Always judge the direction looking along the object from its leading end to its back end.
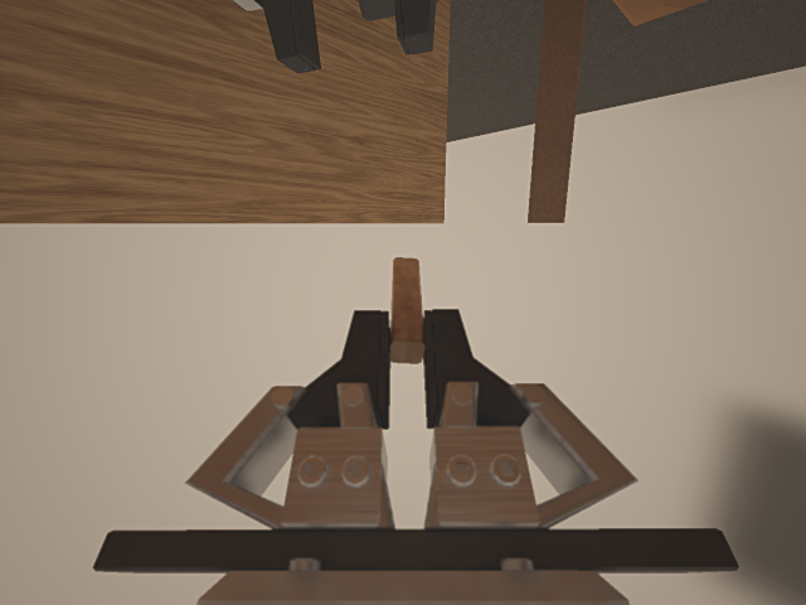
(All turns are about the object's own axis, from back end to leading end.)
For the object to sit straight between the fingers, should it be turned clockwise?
Yes
